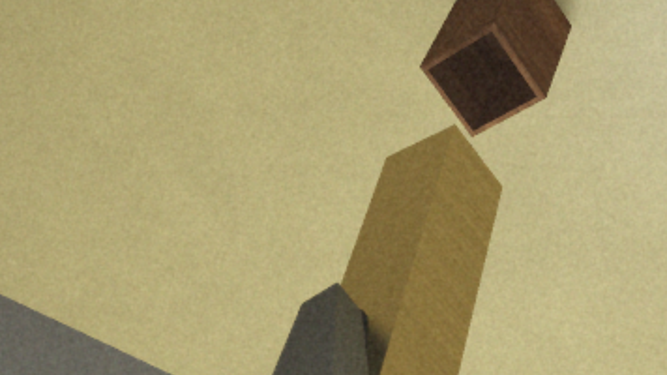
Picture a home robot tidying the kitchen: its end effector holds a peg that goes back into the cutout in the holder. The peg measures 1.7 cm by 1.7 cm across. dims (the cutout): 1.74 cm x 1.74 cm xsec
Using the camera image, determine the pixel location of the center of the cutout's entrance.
(481, 83)
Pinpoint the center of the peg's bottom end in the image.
(444, 171)
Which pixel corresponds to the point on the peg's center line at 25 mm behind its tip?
(419, 256)
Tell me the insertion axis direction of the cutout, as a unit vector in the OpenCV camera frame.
[0.28, -0.67, 0.69]
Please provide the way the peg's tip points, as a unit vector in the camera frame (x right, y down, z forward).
[0.21, -0.74, 0.64]
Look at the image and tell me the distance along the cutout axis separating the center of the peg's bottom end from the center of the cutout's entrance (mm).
29.9 mm
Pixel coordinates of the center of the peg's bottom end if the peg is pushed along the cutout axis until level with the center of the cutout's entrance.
(477, 97)
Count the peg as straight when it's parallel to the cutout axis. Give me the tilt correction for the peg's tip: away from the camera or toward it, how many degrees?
Away from the camera, 3°
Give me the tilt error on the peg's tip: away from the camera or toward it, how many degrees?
Toward the camera, 3°
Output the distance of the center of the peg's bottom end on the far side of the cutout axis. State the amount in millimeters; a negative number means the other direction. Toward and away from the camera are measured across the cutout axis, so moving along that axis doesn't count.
3.6
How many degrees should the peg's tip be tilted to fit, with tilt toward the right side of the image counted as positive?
5°
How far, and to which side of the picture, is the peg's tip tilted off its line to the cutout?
5° to the left
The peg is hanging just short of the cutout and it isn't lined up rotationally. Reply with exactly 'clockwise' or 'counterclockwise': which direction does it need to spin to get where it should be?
counterclockwise
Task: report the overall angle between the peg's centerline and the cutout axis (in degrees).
6°
